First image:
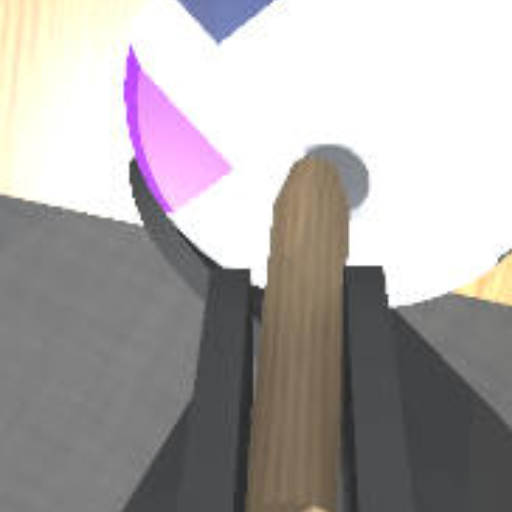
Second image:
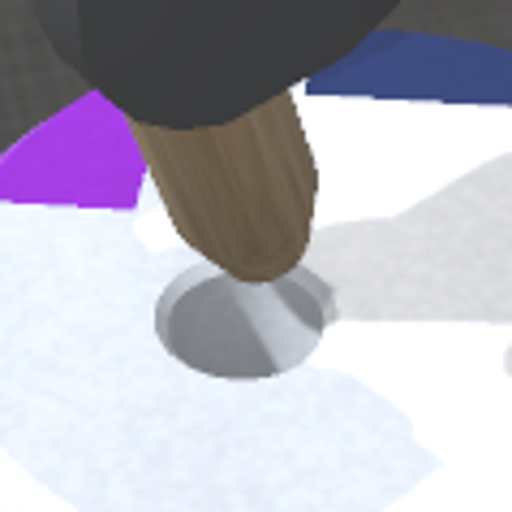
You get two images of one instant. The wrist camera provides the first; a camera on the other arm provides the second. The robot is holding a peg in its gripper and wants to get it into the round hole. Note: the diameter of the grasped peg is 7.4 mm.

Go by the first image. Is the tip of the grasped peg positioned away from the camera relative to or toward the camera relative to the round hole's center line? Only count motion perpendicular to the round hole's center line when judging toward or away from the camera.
Toward
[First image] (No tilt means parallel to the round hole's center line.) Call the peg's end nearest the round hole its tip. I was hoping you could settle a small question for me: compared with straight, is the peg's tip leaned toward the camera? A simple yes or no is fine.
Yes
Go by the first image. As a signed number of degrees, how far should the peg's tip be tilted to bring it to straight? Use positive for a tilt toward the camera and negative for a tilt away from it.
-20°
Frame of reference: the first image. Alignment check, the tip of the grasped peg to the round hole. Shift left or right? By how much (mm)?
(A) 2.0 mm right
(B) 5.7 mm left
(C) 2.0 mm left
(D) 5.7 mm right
A
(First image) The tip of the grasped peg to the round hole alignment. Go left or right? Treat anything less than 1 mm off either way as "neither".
Right
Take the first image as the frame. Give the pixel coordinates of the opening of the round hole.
(331, 183)
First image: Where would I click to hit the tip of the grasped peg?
(314, 172)
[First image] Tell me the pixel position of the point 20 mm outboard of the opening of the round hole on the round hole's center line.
(301, 300)
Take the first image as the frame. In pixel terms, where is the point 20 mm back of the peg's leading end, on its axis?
(301, 355)
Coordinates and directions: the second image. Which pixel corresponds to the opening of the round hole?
(245, 313)
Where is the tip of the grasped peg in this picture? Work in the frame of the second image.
(263, 240)
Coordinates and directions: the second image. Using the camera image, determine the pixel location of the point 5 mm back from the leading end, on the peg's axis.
(240, 183)
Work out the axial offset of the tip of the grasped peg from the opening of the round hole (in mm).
2.2 mm
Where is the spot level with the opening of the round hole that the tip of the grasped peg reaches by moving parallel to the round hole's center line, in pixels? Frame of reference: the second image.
(262, 276)
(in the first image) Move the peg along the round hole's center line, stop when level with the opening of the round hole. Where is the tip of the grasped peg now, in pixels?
(317, 161)
